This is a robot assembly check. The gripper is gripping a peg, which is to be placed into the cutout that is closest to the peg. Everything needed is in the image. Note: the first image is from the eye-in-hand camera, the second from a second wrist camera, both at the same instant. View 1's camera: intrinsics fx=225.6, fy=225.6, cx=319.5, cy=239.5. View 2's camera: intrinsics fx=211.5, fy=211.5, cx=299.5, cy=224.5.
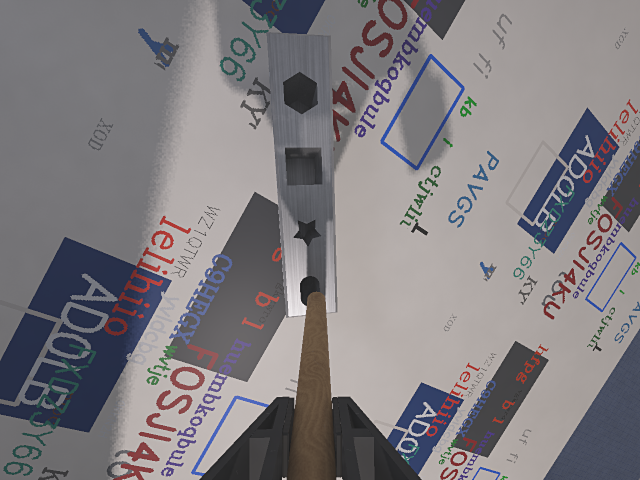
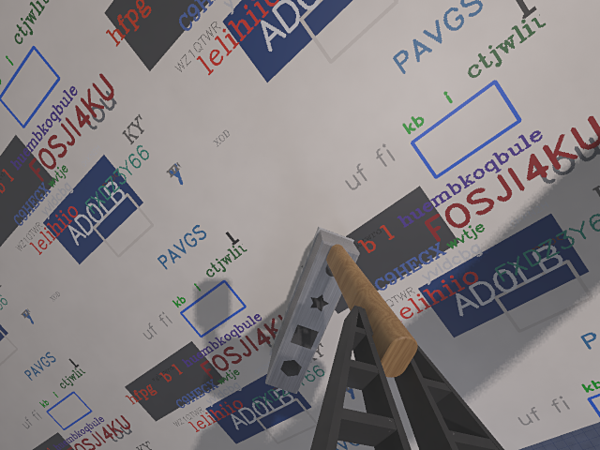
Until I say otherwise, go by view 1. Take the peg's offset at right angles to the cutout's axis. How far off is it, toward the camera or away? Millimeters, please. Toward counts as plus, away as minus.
-11.2 mm
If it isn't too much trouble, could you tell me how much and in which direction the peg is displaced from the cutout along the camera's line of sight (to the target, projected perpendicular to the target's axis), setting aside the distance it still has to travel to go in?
11.2 mm away from the camera
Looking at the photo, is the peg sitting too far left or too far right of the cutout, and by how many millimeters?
Too far right, 1.9 mm
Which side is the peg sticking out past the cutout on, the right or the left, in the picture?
right
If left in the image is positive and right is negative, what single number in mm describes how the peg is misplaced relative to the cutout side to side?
-1.9 mm
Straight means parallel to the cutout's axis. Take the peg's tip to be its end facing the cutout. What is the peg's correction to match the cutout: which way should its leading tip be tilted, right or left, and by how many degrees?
Left, 8 degrees
